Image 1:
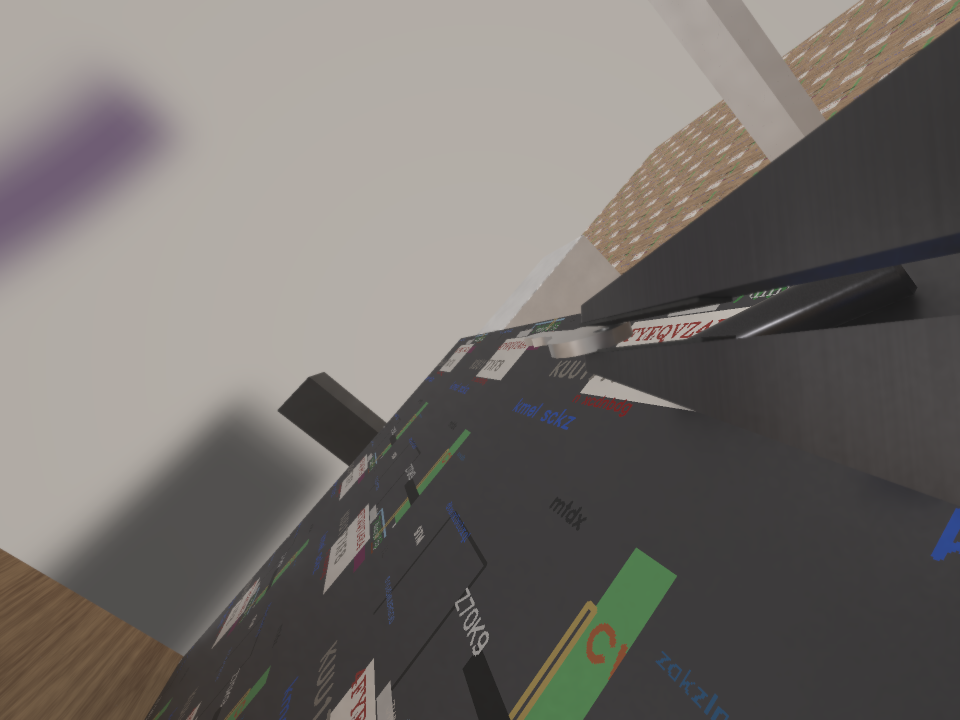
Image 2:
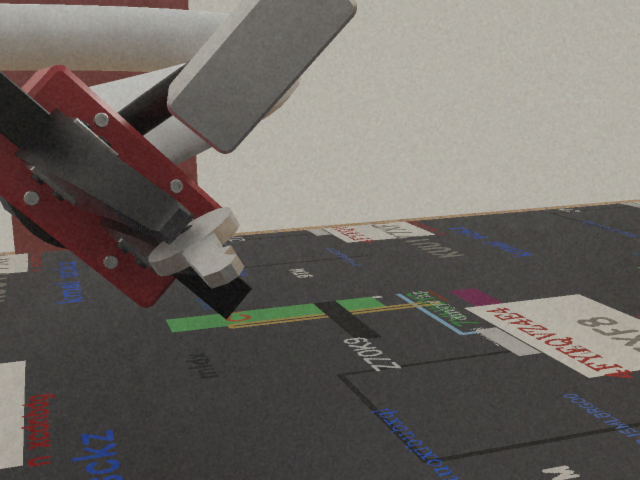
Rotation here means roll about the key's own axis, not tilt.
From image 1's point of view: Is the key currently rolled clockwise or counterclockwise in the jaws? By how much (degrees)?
counterclockwise, 16°
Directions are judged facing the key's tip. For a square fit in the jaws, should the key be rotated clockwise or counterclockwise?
counterclockwise
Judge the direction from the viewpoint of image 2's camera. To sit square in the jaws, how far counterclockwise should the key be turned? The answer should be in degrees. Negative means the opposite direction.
16
